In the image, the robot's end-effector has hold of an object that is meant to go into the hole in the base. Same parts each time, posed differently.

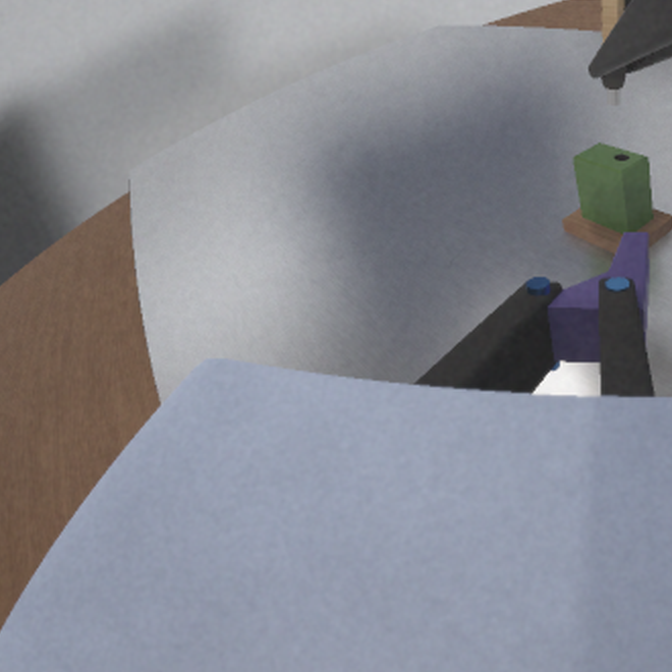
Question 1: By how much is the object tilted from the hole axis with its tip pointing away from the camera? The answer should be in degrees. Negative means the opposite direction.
-5
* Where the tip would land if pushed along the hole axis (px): (619, 157)

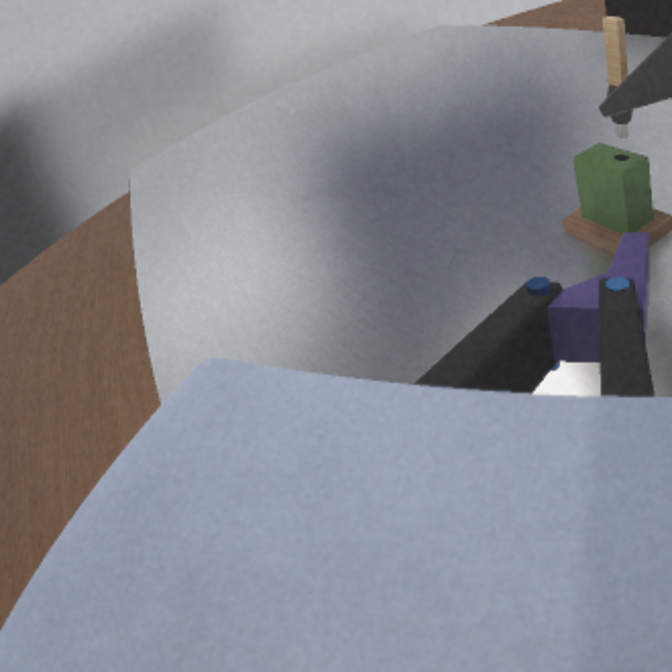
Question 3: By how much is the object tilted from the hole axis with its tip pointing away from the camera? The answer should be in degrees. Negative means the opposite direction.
2
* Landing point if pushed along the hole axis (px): (624, 155)

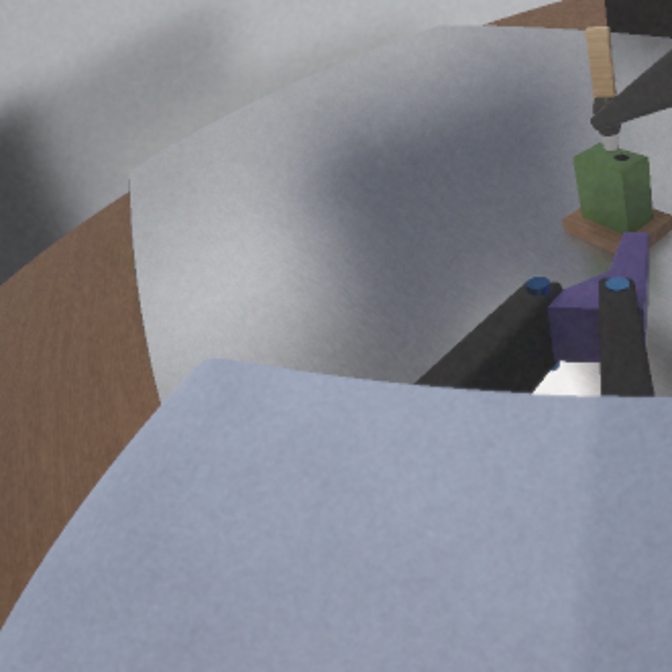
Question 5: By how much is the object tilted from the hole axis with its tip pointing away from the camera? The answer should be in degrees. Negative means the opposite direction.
0
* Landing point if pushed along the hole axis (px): (613, 163)

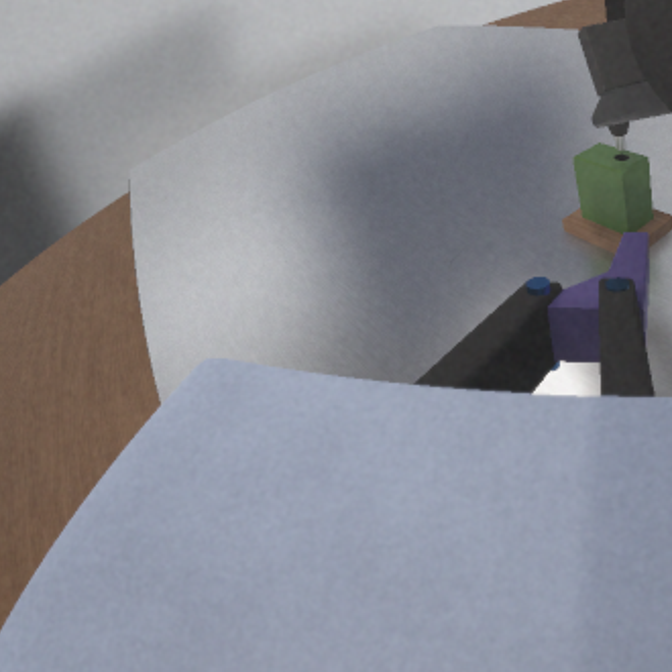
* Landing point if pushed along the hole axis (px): (621, 157)

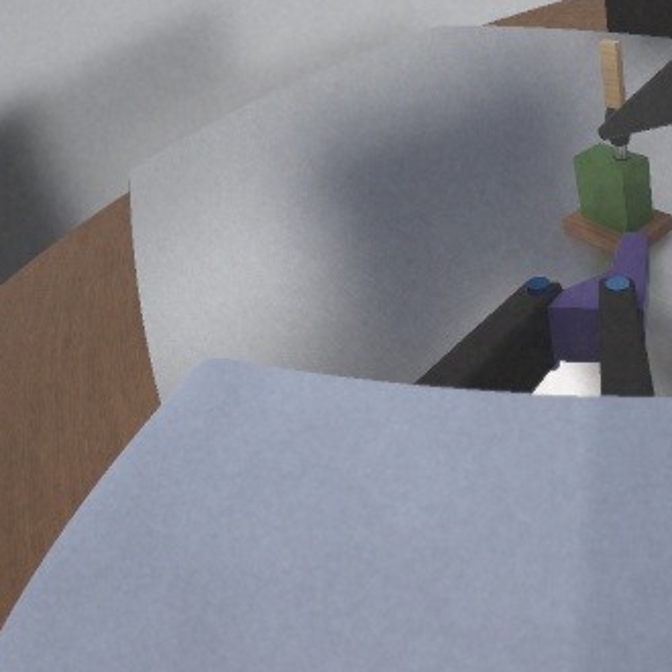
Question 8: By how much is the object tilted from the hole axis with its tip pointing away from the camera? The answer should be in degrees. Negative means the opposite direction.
0
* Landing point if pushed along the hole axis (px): (621, 157)

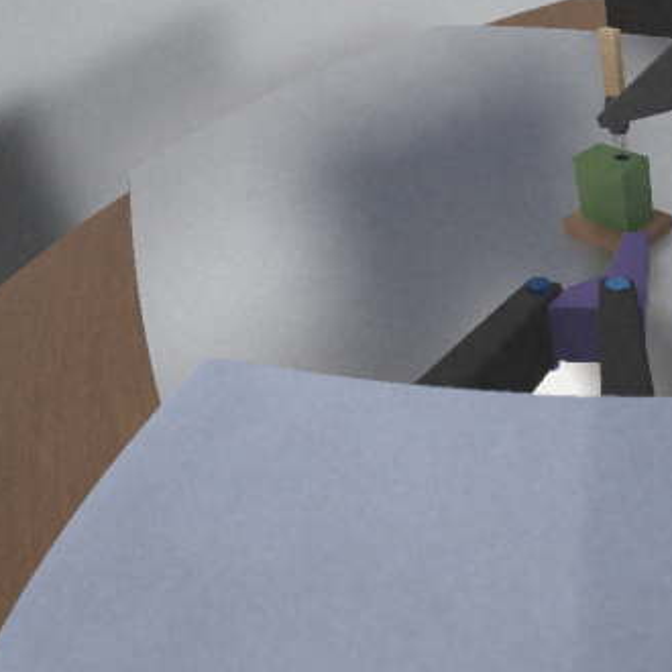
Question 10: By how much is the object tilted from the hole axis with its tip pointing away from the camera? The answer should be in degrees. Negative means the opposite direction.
0
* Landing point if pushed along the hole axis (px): (621, 157)
